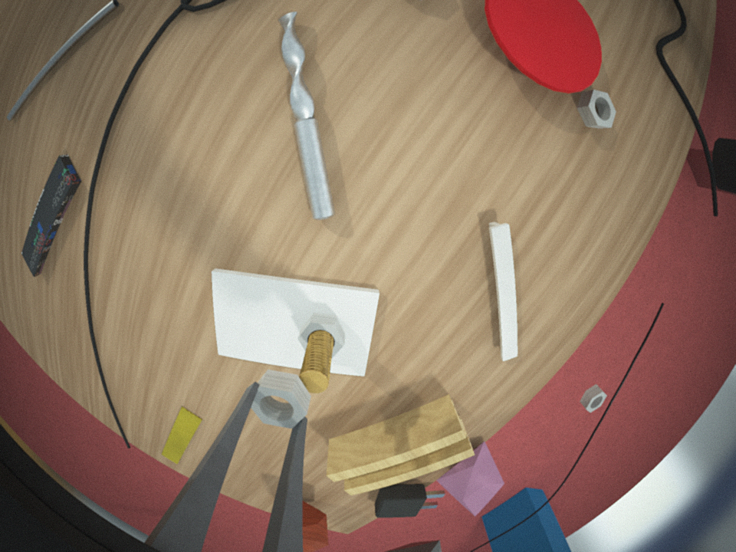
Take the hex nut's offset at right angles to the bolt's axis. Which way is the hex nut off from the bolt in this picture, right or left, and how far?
Left, 10.6 mm
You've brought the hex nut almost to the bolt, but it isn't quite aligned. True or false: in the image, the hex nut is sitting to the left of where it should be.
True
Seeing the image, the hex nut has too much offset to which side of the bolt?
The left
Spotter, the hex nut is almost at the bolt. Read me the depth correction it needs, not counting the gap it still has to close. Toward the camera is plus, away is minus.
+5.7 mm
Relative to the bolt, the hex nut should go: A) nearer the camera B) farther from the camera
A
